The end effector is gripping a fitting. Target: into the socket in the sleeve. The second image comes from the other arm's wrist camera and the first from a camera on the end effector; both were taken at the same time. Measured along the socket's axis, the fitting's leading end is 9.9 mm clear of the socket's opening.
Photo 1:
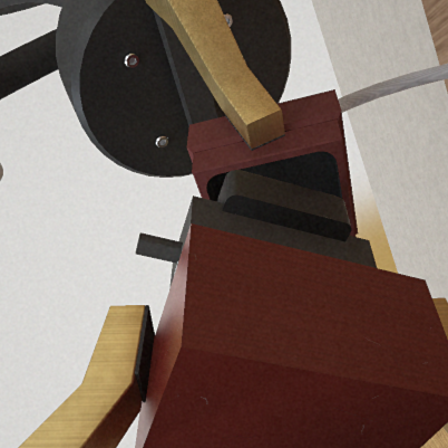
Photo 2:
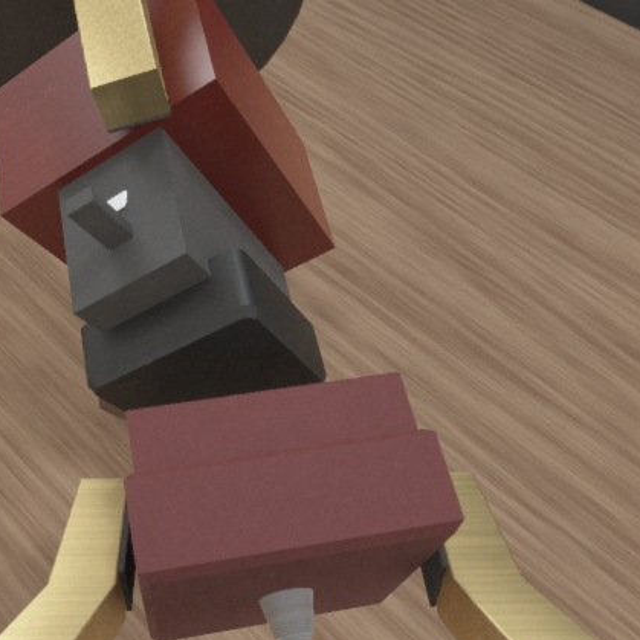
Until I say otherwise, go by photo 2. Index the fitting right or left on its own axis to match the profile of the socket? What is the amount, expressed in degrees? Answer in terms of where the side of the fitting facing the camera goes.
32° right
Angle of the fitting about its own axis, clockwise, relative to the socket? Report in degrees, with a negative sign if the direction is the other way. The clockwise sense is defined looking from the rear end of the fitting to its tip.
32
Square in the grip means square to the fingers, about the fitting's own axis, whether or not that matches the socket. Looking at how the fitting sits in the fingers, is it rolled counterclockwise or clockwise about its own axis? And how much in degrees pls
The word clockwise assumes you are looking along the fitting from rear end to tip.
19° clockwise
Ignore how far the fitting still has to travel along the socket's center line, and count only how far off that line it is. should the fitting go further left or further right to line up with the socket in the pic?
further right
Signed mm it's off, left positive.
3.9 mm
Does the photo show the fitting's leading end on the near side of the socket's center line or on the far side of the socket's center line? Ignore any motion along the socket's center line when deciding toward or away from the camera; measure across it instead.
Near side
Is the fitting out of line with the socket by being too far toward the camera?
Yes
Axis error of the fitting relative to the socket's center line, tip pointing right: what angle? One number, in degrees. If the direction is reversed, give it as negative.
0
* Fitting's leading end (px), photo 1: (268, 228)
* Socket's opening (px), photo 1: (280, 216)
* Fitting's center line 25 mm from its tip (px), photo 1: (274, 299)
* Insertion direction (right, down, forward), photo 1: [-0.01, -0.69, 0.72]
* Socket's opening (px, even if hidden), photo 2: (252, 448)
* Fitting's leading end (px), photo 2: (214, 389)
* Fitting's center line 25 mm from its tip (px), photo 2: (188, 264)
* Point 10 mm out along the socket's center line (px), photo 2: (240, 393)
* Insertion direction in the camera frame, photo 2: [0.18, 0.90, -0.39]
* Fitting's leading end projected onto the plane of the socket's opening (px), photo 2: (225, 444)
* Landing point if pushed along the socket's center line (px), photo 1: (266, 205)
